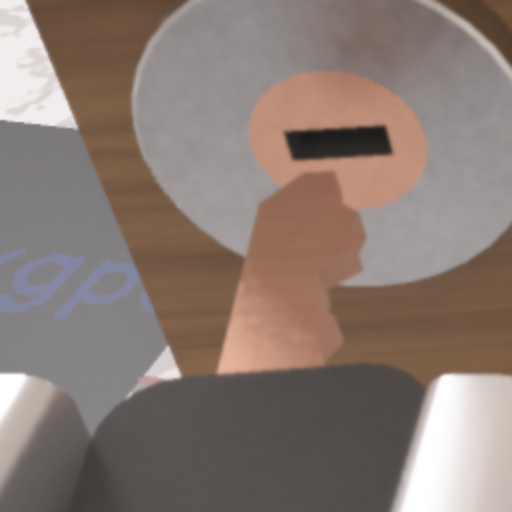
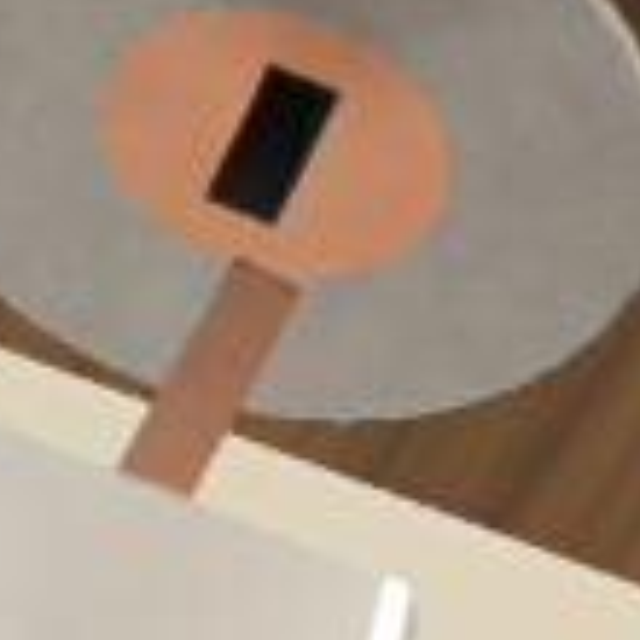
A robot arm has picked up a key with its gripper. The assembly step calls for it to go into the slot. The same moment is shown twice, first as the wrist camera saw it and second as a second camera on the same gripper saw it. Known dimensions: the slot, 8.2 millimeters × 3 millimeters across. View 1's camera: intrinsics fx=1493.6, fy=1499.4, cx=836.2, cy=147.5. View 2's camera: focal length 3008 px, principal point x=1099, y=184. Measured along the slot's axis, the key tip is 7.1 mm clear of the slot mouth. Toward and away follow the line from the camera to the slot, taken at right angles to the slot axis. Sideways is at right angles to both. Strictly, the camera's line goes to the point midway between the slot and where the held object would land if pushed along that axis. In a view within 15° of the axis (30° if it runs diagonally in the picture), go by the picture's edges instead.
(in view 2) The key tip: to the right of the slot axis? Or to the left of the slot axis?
right
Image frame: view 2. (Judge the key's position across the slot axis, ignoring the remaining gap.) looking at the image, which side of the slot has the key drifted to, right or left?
right
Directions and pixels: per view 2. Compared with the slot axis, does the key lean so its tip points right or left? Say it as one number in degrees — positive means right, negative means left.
7
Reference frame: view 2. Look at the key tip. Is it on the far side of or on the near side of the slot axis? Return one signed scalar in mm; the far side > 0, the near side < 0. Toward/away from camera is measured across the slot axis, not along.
0.7
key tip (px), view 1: x=323, y=184
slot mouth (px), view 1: x=339, y=142
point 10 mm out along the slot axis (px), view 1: x=311, y=223
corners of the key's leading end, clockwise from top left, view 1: x=303, y=172, x=334, y=170, x=342, y=195, x=311, y=197
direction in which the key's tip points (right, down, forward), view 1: [-0.10, -0.69, 0.72]
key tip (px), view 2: x=258, y=289
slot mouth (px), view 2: x=272, y=146
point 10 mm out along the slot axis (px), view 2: x=209, y=320
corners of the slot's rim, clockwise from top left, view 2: x=269, y=60, x=344, y=91, x=275, y=227, x=202, y=198
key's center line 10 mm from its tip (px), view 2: x=156, y=474
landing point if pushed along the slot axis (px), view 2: x=300, y=168
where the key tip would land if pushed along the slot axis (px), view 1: x=342, y=128
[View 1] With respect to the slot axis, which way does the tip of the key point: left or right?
left
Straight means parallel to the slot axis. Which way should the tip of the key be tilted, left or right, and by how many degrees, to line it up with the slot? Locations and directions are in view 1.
Right, 5 degrees
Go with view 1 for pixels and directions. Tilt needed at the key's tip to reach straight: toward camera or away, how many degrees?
Away, 5°
